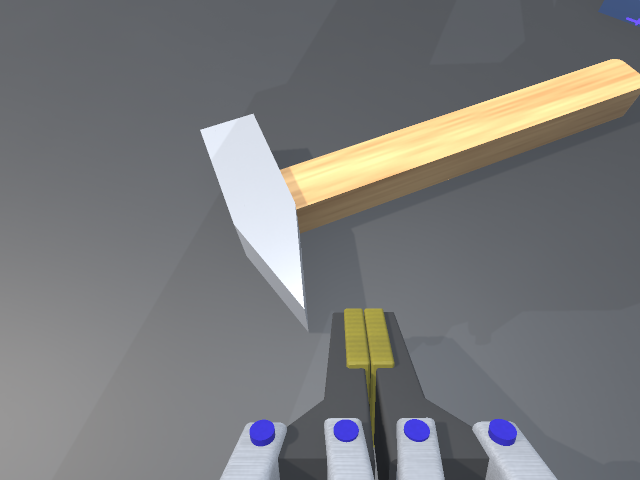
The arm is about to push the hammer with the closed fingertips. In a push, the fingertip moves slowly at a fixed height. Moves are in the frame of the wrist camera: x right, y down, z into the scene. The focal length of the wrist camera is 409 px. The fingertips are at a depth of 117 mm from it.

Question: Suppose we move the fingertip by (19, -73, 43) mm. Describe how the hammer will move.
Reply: It slides, and turns counterclockwise by about 25° (seen from above).
